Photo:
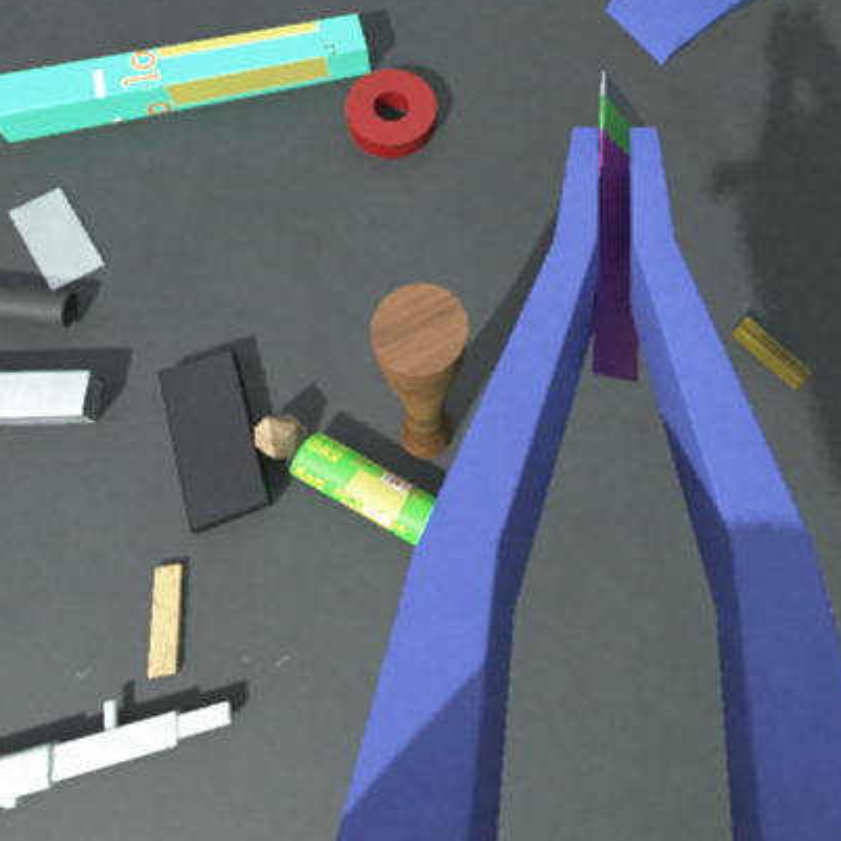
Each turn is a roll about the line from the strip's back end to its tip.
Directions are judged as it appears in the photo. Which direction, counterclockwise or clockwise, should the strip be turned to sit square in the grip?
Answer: Clockwise
